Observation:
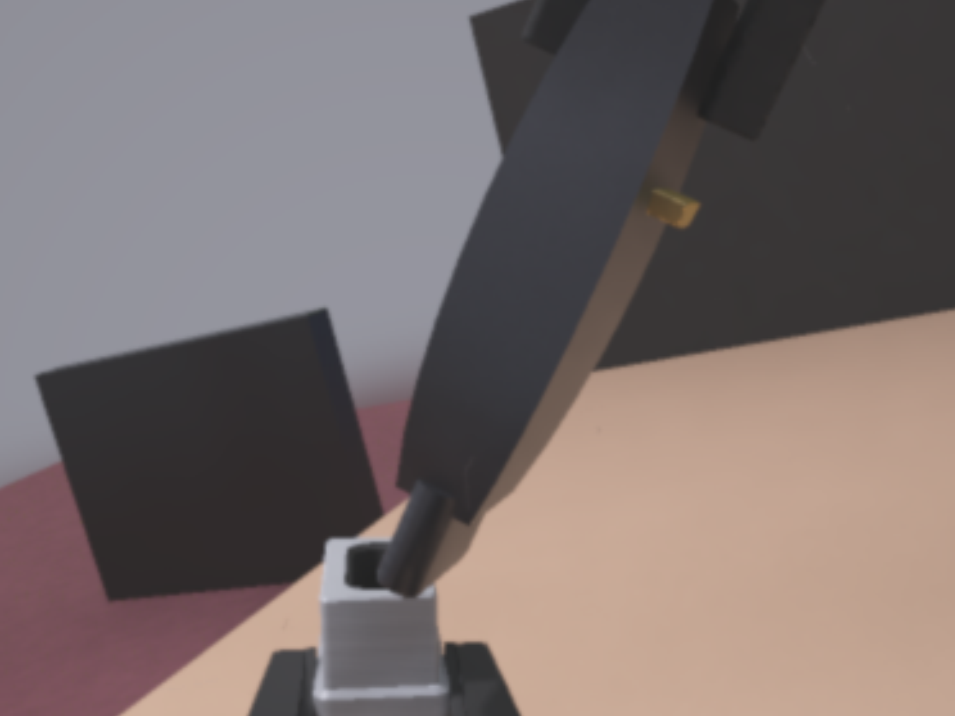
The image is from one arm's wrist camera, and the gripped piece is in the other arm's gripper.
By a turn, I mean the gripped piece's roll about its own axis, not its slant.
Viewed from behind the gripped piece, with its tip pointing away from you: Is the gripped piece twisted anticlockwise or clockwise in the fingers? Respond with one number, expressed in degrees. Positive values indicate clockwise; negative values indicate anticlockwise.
+19
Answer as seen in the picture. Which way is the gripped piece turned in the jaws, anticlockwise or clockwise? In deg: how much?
19° clockwise
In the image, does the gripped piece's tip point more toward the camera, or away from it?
Away
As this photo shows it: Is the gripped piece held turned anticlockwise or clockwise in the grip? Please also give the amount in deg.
19° clockwise
